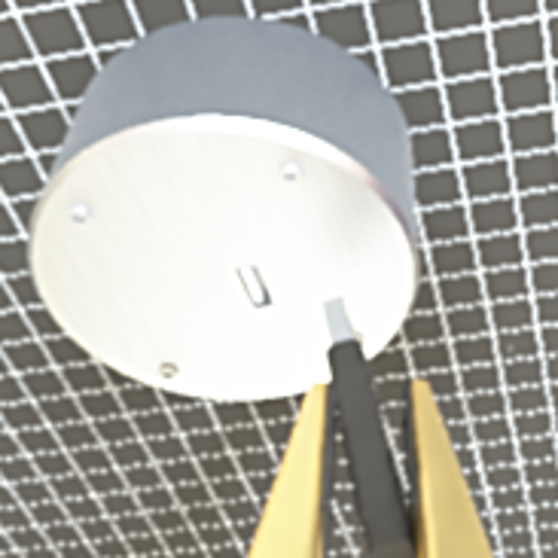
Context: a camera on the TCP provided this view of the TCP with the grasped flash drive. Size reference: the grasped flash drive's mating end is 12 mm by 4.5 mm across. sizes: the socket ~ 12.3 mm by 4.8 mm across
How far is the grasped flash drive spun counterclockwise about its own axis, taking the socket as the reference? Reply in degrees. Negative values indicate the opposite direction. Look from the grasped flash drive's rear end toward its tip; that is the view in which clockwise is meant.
-3
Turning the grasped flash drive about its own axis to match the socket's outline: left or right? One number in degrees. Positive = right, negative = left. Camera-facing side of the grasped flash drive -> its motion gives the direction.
-3
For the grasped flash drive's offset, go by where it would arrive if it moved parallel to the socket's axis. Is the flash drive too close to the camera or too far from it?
Too close
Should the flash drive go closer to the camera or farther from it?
Farther
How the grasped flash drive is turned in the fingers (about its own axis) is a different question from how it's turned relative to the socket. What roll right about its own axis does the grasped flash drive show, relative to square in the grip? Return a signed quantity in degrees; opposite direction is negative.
-12
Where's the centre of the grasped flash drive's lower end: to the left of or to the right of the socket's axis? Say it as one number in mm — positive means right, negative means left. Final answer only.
17
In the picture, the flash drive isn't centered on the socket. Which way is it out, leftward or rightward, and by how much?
Rightward, 17 mm
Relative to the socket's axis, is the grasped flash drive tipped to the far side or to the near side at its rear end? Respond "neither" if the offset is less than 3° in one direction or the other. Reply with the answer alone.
Near side
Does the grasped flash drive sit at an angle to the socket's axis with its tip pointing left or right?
Left
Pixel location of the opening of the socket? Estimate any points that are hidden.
[255, 287]
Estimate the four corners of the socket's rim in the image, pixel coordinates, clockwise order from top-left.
[234, 268], [257, 264], [276, 306], [253, 310]
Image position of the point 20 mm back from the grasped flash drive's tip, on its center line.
[357, 401]
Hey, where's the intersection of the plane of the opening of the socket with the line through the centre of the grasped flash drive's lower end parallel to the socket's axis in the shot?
[339, 283]
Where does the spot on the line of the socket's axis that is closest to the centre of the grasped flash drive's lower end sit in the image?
[250, 322]
